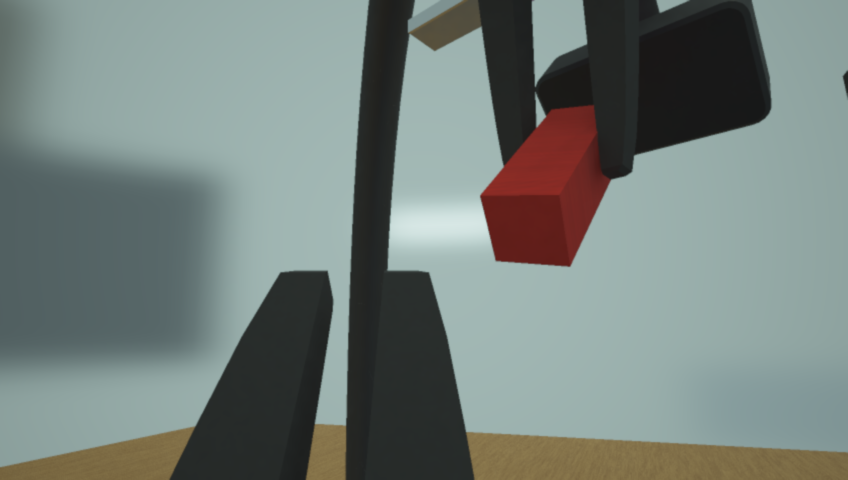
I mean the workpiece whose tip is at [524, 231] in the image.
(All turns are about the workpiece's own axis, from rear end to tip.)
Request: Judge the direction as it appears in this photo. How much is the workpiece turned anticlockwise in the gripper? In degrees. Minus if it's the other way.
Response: -13
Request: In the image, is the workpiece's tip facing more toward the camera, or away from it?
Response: Toward
